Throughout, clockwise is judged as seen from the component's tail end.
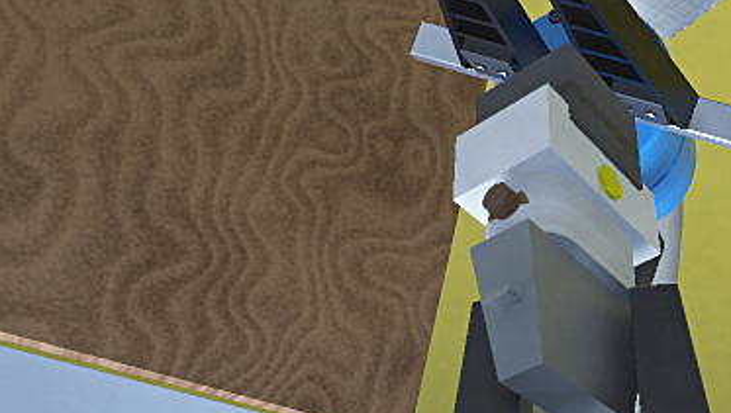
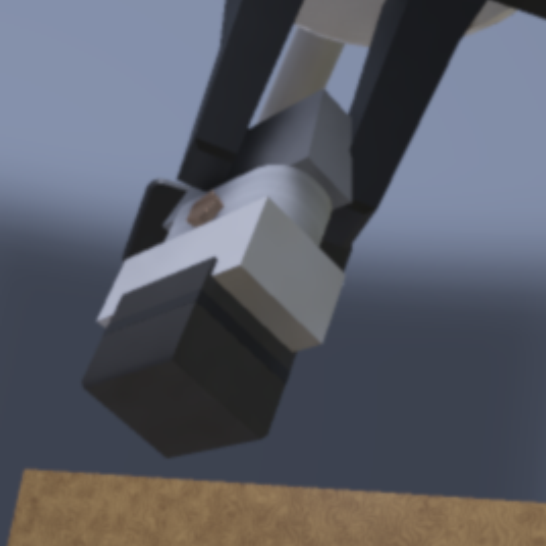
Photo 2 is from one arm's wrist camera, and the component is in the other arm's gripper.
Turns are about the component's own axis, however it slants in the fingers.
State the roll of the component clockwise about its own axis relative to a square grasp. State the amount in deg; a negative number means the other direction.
-30
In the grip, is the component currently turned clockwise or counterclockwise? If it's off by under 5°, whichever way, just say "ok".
counterclockwise
